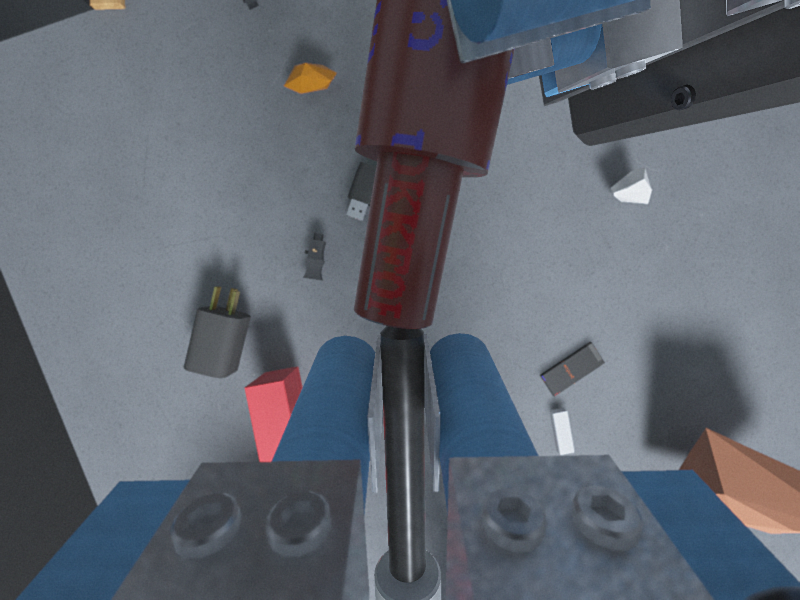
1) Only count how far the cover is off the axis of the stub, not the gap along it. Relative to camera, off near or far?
Near
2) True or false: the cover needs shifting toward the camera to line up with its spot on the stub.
False
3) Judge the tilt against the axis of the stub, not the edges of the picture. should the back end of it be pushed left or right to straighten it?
left
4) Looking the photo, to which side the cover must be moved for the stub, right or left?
Right
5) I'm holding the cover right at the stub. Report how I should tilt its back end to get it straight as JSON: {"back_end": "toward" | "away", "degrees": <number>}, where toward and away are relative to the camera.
{"back_end": "toward", "degrees": 3}
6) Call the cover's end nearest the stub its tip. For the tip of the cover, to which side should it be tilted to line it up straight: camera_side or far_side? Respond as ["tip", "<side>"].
["tip", "far_side"]
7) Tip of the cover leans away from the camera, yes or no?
No
